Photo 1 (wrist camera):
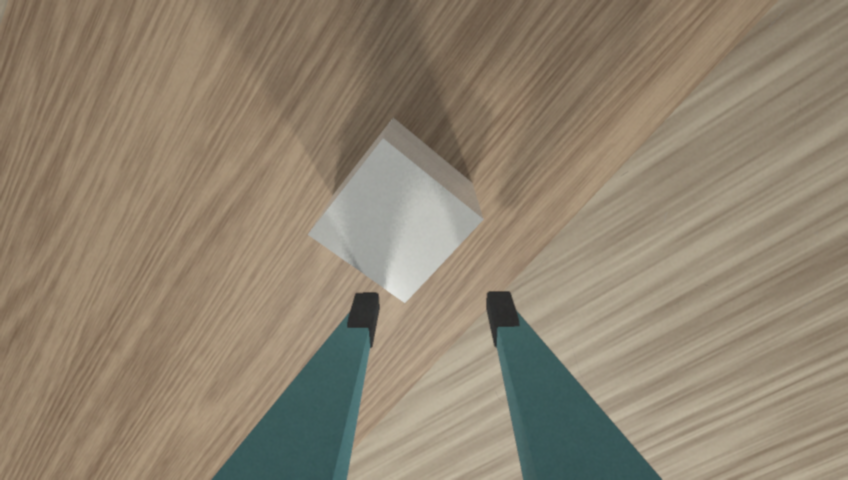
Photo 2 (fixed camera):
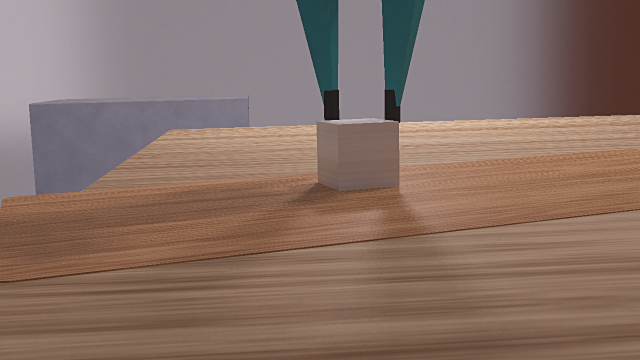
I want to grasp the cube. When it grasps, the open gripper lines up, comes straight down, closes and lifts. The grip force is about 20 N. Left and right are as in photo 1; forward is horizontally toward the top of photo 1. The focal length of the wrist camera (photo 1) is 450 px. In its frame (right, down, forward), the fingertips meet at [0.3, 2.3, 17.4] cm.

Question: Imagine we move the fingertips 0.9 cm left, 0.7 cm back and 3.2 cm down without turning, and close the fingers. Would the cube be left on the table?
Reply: Yes.
